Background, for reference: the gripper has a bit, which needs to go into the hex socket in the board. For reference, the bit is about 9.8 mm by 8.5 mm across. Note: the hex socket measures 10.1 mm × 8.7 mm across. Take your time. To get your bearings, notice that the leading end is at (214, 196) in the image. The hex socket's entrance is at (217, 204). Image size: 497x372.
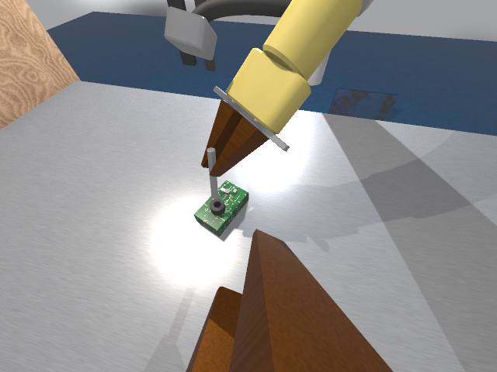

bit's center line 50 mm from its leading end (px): (212, 165)
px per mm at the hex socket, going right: 0.8
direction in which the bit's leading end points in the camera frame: [-0.06, 0.75, 0.66]
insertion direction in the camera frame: [0.00, 0.58, 0.81]
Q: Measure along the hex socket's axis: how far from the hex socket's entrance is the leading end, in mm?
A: Hard to tell at this size: roughly 0 to 21 mm. A closer look would help.
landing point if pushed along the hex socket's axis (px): (216, 202)
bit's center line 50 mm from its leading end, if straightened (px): (208, 172)
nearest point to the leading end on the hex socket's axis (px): (215, 198)
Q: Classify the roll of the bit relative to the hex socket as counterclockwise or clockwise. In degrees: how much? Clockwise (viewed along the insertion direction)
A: Can't tell exactly from this view: somewhere between 31.0° clockwise and 7.0° counterclockwise. I'd look again from closer, or from another side.
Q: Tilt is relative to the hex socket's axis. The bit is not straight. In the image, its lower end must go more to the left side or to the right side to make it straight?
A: right
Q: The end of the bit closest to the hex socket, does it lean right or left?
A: It leans left.
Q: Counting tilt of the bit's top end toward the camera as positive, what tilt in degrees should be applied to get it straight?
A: 11.3°
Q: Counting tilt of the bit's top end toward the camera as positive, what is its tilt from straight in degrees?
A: -11.3°
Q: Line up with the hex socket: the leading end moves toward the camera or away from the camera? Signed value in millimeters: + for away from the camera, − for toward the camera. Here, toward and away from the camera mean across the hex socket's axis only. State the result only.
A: -2.5
